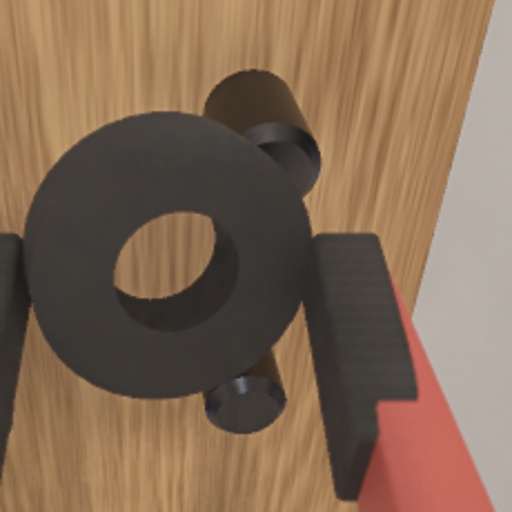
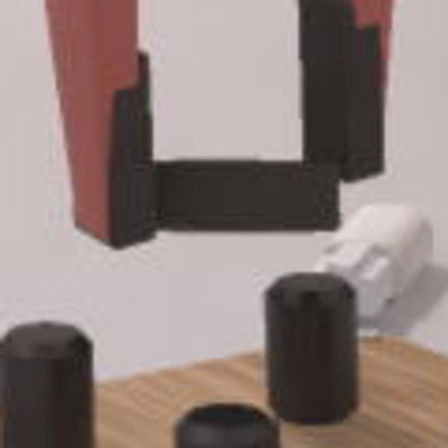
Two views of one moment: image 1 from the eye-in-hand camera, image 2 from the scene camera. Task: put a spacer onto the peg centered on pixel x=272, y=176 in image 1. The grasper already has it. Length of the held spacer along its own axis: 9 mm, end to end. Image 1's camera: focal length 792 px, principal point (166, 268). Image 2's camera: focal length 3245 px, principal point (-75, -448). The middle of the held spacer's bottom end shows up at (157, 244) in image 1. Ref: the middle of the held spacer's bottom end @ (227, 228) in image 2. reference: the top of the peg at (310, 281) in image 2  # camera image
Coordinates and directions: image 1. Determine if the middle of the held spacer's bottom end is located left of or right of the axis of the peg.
left
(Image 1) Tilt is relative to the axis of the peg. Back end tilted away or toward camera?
toward
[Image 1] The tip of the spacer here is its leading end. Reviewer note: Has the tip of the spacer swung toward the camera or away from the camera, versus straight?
The tip has swung 11° away from the camera.
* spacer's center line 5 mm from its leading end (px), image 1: (168, 259)
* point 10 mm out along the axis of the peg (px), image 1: (287, 217)
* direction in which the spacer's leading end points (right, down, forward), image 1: [-0.26, -0.39, 0.88]
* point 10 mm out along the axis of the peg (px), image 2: (308, 216)
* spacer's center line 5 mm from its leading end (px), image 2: (227, 194)
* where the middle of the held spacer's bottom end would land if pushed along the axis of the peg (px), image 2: (229, 302)
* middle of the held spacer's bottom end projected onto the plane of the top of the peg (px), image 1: (151, 197)
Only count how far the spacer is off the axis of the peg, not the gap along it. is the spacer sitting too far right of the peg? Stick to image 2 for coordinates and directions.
no
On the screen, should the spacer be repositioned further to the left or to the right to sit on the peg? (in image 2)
It should be repositioned further to the right.
